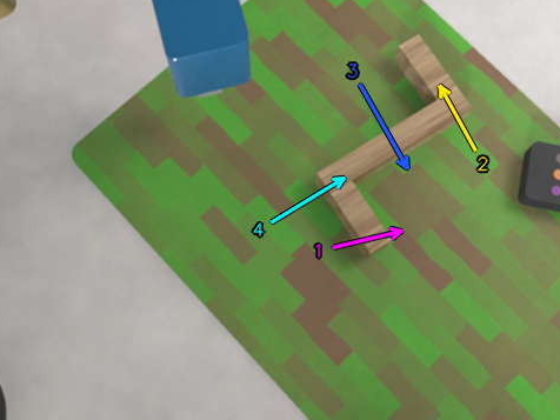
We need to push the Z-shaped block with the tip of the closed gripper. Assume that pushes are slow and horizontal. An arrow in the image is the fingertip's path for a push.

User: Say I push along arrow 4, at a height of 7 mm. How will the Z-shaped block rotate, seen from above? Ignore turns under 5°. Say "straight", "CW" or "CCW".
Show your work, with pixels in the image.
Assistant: The push goes from [272, 222] to [343, 178].
In the image, it goes mostly right.
The center of mass is at [392, 144].
The push's line passes through the center of mass.
Pushing right, through the center of mass, slides it with almost no turn.
Answer: straight
